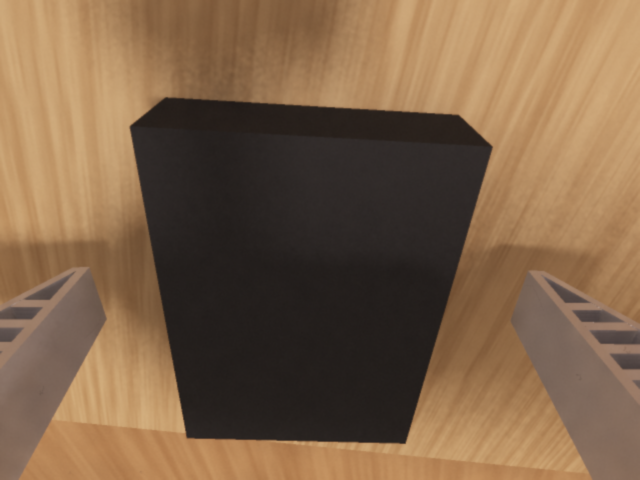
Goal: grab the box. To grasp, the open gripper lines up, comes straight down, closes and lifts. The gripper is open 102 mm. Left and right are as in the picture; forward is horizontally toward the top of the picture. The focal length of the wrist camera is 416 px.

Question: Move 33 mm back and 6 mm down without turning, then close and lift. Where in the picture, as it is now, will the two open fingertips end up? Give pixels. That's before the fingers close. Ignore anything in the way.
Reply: (139, 368) and (482, 369)

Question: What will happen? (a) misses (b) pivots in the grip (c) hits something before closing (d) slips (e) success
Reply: e
